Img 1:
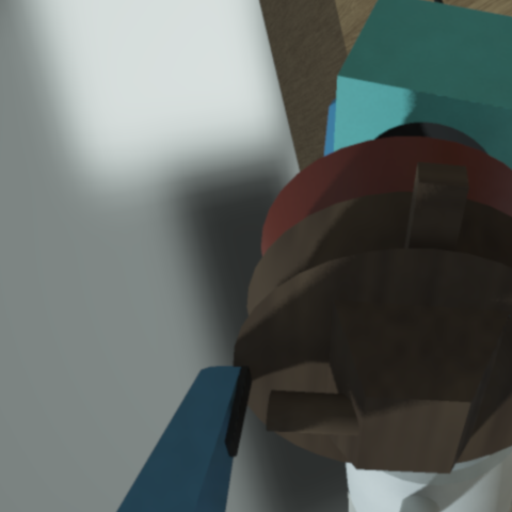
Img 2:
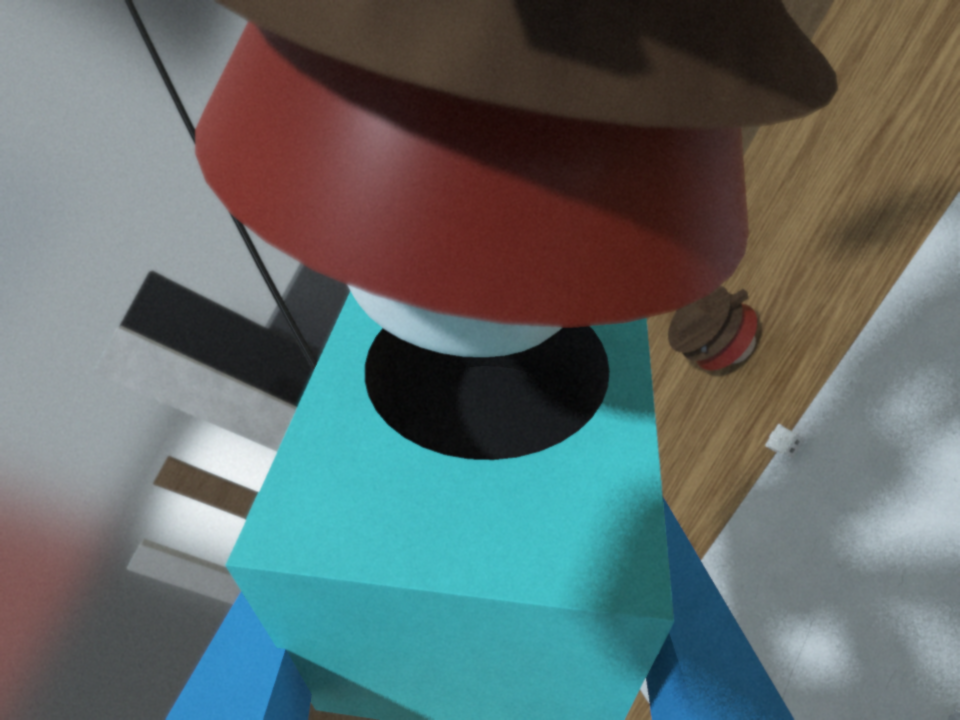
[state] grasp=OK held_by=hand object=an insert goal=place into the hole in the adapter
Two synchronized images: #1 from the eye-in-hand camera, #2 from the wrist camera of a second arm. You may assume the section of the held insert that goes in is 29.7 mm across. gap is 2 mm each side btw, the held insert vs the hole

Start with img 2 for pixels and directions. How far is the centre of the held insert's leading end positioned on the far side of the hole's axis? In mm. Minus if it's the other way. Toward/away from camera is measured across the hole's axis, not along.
+2.8
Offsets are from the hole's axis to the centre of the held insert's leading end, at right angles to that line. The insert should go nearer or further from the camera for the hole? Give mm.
Nearer, 2.8 mm.
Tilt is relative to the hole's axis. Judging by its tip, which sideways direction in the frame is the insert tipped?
Left
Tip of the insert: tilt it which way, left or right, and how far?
11° to the right
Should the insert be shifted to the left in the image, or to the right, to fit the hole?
It should be shifted to the right.
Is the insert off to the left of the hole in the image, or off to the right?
It's off to the left.
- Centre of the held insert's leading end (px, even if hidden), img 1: [405, 203]
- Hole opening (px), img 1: [427, 182]
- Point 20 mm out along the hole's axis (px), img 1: [414, 238]
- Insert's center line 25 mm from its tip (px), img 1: [407, 283]
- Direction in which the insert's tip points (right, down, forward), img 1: [-0.02, -0.63, 0.78]
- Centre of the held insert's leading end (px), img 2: [460, 280]
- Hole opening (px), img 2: [486, 361]
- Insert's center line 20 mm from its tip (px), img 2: [489, 129]
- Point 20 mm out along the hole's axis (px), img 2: [486, 238]
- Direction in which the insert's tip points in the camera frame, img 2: [-0.17, 0.71, 0.68]
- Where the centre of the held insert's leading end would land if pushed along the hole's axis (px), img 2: [463, 347]
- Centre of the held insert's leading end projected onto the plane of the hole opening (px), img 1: [414, 172]
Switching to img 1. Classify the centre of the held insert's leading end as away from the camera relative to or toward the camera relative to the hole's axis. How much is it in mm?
Toward, 2.0 mm
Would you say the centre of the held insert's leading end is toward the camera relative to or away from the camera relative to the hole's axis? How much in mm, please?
Toward, 2.0 mm
